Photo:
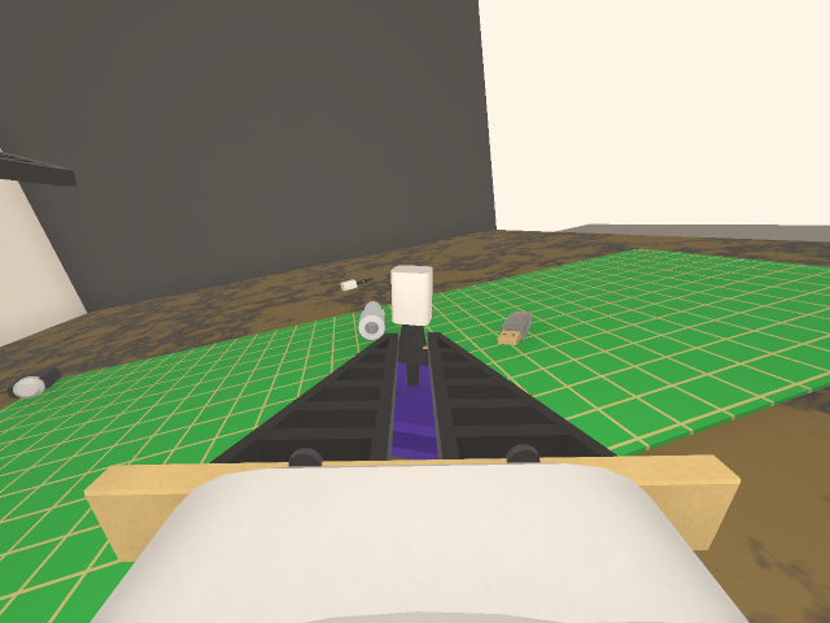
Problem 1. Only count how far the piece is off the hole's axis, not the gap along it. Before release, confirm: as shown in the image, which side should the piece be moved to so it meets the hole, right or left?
Left
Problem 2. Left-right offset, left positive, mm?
-8 mm
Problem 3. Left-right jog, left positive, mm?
8 mm
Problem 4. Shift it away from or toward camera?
Toward
